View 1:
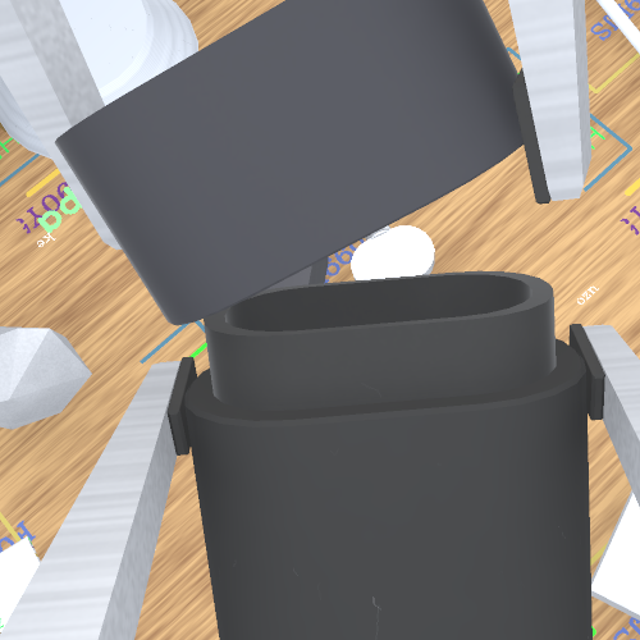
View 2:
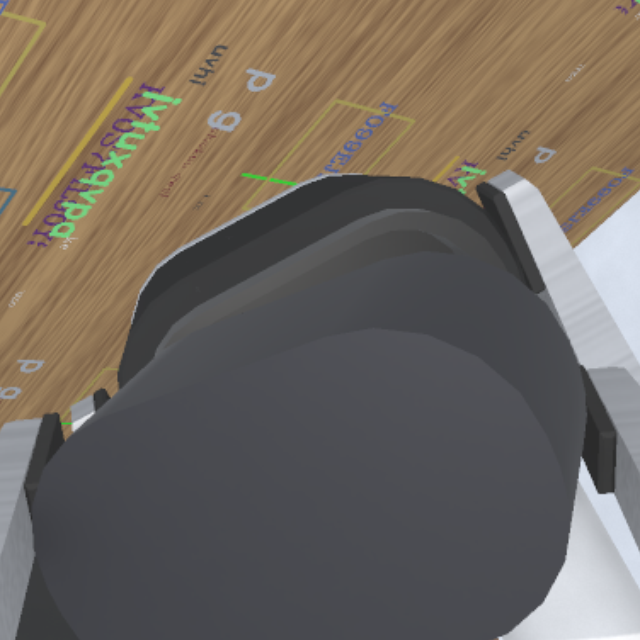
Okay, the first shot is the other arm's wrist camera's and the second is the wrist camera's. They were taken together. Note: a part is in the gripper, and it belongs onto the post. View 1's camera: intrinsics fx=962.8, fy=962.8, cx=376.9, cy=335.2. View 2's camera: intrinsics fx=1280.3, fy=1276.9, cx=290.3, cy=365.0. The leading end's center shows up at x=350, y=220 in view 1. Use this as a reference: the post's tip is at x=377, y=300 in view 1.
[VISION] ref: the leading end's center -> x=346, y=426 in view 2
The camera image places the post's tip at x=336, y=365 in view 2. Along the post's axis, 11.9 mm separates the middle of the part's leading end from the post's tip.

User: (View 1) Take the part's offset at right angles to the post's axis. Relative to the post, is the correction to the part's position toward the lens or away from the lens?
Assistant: Away from the lens
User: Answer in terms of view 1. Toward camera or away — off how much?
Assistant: 4.3 mm toward the camera.
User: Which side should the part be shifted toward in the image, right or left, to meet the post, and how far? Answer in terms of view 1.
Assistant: Right, 2.7 mm
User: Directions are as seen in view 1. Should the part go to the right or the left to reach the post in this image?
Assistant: The right
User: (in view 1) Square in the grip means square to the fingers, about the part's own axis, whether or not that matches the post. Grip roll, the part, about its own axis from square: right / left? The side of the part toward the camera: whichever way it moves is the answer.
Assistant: right
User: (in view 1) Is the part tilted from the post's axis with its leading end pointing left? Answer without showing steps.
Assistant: no
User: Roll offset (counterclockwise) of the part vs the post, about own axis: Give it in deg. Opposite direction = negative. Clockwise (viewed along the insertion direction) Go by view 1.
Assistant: -4
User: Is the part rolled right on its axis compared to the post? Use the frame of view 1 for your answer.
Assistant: no
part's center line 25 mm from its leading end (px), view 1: x=250, y=39
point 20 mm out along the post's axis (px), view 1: x=365, y=150
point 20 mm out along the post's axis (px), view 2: x=359, y=394
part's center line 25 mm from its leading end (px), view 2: x=285, y=529
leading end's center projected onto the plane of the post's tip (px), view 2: x=333, y=407
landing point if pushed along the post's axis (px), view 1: x=358, y=310
